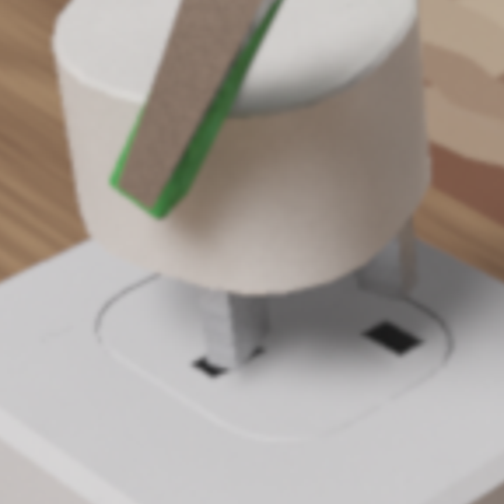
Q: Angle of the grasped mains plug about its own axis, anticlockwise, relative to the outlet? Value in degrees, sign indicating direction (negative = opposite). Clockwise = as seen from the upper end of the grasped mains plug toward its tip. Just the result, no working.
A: 17
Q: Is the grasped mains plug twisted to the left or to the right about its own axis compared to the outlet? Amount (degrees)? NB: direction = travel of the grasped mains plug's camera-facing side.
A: Right, 17°
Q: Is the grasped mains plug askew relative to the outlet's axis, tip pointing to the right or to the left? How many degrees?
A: Right, 5°
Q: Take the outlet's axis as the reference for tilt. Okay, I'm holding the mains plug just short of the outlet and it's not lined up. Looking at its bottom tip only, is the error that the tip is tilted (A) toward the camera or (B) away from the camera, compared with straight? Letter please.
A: B
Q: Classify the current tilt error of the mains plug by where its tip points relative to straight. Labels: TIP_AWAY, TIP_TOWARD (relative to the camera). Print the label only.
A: TIP_AWAY
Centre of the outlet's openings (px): (273, 332)
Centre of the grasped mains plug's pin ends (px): (271, 311)
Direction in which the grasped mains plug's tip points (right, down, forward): [0.09, 0.86, 0.50]
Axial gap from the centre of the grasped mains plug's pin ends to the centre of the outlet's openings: 3 mm
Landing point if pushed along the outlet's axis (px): (271, 332)
